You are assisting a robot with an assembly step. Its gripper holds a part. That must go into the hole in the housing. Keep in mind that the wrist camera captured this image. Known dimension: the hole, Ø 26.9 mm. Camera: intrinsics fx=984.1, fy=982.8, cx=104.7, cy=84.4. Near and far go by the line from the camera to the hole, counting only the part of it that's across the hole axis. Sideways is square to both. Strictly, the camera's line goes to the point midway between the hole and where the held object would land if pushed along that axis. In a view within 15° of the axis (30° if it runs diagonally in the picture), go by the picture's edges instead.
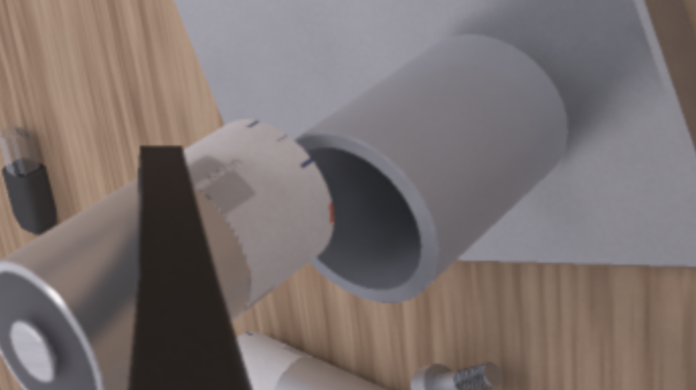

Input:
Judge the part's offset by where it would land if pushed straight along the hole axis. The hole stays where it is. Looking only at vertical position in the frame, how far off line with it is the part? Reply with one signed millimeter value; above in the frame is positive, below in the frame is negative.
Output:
+11.7 mm

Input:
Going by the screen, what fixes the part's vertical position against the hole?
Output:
Bring it lower
